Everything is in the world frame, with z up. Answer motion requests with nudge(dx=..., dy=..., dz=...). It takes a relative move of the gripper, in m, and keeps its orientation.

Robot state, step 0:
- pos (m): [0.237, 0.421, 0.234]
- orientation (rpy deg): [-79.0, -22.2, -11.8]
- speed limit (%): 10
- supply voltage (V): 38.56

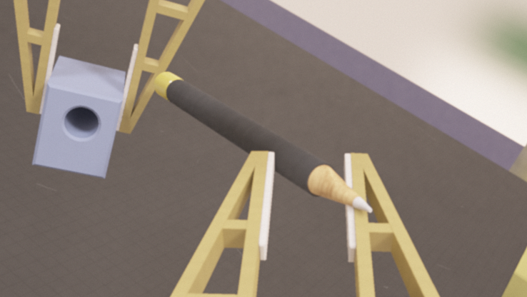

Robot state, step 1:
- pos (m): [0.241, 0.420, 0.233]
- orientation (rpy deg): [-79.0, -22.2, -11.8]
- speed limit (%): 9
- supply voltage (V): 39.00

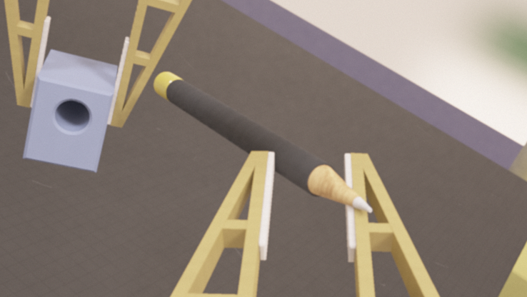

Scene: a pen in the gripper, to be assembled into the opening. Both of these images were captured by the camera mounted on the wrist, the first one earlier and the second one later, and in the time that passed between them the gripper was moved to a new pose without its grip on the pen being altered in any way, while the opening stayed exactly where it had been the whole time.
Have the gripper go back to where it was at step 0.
nudge(dx=-0.004, dy=0.001, dz=0.001)
